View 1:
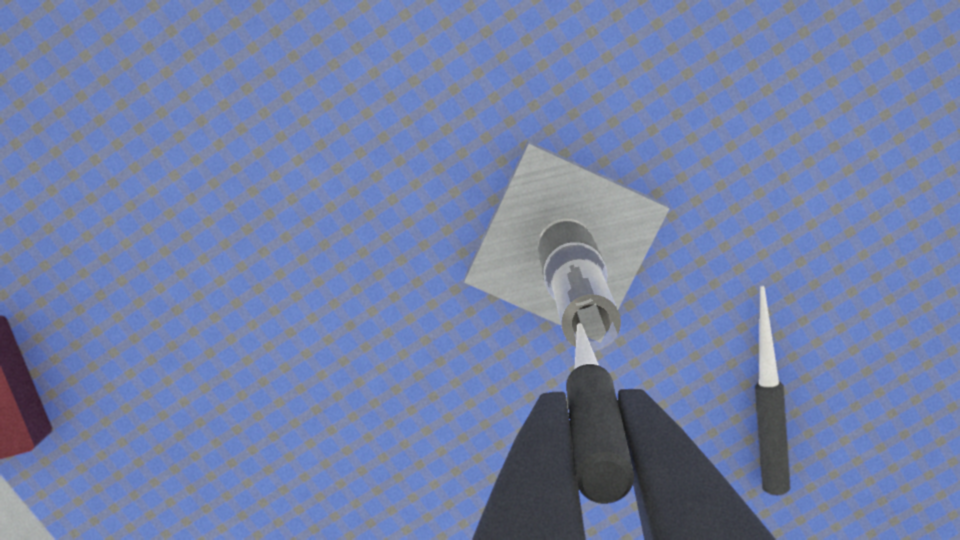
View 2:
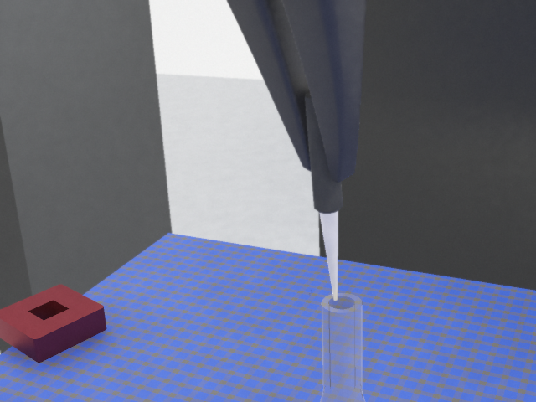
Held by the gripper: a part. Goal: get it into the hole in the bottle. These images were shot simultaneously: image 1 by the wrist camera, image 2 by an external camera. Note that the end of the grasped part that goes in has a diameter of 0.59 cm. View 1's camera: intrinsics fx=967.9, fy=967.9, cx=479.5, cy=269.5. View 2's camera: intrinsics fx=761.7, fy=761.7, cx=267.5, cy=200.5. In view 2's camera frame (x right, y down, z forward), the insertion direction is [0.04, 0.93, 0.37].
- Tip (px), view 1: [579, 326]
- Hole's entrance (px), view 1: [591, 323]
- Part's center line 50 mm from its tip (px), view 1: [596, 425]
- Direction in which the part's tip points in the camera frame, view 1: [0.04, -0.29, 0.96]
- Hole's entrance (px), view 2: [341, 302]
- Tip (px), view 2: [335, 299]
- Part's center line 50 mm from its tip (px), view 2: [324, 154]
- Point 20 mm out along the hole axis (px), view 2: [341, 246]
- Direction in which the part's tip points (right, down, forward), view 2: [0.10, 0.93, 0.36]
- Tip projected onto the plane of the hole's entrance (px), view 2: [335, 300]
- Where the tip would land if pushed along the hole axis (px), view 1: [579, 325]
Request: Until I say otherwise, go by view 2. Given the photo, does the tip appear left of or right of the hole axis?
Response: Left
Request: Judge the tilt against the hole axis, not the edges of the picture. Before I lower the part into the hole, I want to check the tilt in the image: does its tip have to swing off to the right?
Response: No
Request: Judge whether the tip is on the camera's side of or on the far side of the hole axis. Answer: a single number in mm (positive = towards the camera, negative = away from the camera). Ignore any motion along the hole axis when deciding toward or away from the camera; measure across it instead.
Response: -1.7
